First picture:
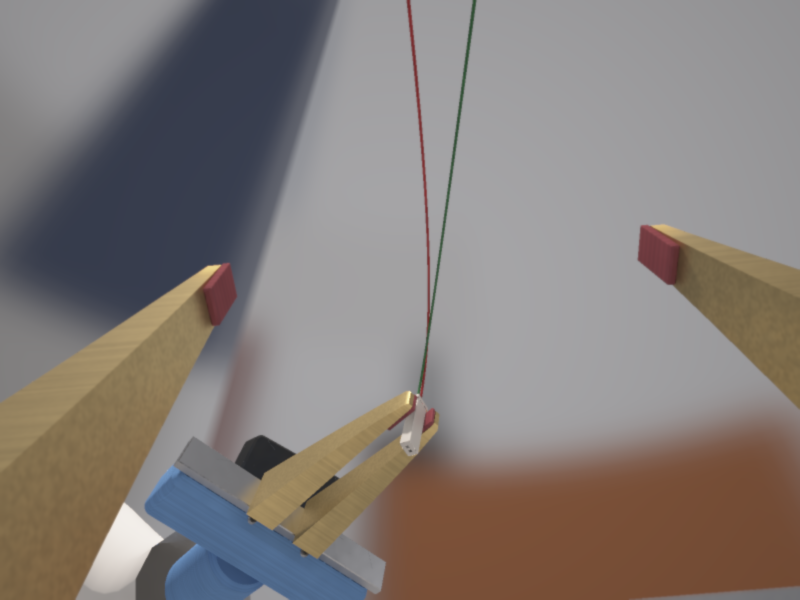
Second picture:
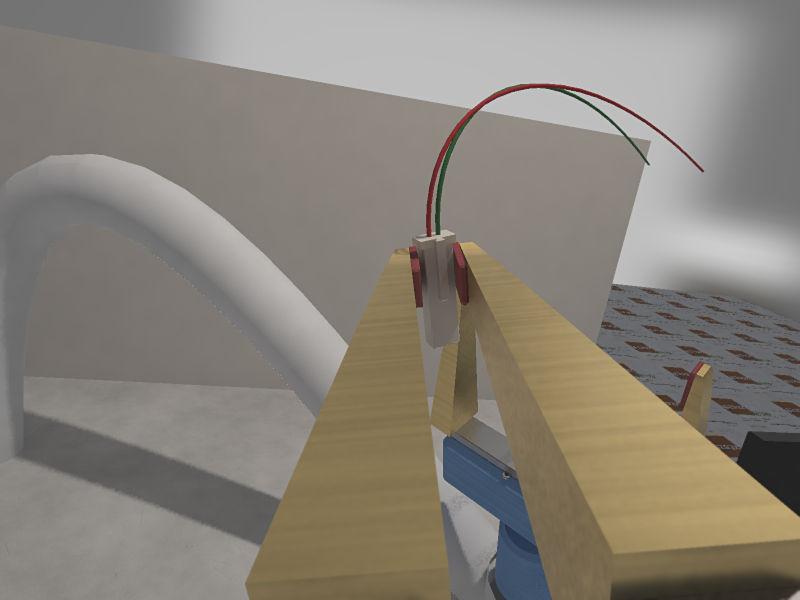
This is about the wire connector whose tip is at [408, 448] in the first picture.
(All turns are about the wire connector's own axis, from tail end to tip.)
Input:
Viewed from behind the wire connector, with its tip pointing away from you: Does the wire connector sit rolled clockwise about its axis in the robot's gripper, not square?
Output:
No
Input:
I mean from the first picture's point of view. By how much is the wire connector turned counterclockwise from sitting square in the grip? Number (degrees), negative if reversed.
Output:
-21
